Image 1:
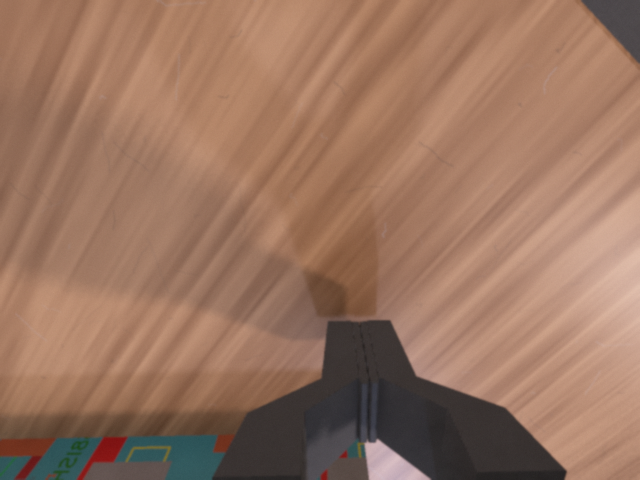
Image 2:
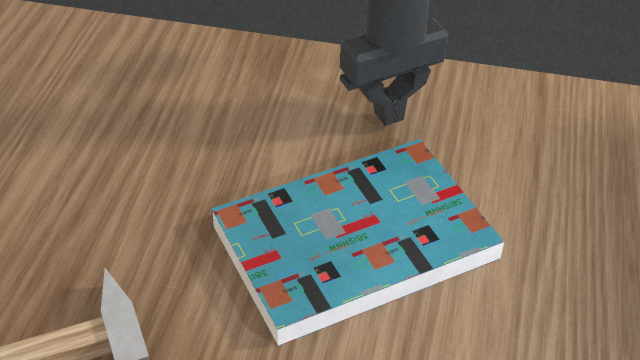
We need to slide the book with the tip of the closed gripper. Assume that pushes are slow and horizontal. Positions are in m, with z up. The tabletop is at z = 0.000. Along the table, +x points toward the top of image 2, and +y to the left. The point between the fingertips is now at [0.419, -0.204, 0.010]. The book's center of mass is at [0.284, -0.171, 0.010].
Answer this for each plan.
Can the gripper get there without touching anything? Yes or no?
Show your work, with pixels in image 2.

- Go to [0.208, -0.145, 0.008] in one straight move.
Path of the gripper's tip: [388, 116] to [320, 316]
Height above the table: 0.010 m to 0.008 m
After 0.048 m, a finger hits the book at [382, 160].
Answer: No
